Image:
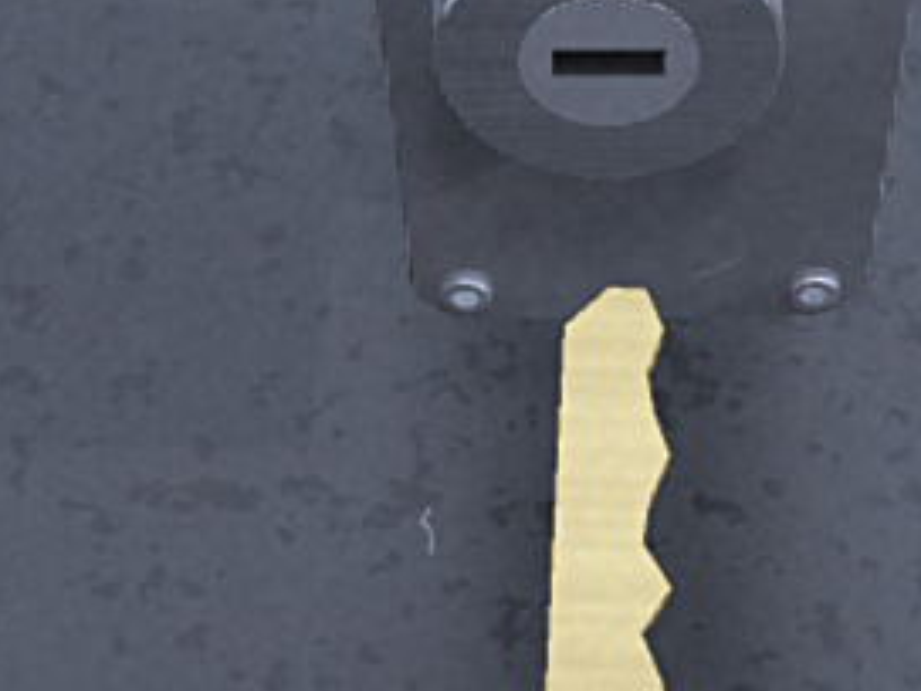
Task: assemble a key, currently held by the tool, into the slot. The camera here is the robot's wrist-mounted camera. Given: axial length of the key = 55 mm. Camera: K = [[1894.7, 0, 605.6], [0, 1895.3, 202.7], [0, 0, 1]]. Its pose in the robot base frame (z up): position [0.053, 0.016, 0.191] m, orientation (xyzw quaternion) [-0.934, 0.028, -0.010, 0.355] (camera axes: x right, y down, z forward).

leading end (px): (627, 295)
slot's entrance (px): (608, 62)
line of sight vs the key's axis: 68°
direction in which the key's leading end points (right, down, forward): [0.04, -0.91, 0.42]
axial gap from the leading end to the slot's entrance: 24 mm
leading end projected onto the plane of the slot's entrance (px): (622, 61)
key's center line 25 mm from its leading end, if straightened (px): (633, 605)
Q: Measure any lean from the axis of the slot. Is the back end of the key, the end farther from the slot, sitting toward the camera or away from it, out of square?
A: Away from it
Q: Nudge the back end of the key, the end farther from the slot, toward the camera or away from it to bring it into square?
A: Toward the camera
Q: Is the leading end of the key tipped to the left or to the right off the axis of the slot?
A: right
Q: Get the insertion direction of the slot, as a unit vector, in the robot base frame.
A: [0.05, 1.00, 0.00]
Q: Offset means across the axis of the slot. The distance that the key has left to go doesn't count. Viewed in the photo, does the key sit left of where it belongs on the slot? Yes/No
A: No
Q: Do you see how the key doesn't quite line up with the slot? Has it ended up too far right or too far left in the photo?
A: It's ended up too far right.
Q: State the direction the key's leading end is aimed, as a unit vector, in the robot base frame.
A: [0.10, 0.95, 0.29]
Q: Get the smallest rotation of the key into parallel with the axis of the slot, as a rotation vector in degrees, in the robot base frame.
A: [-17, 1, 3]
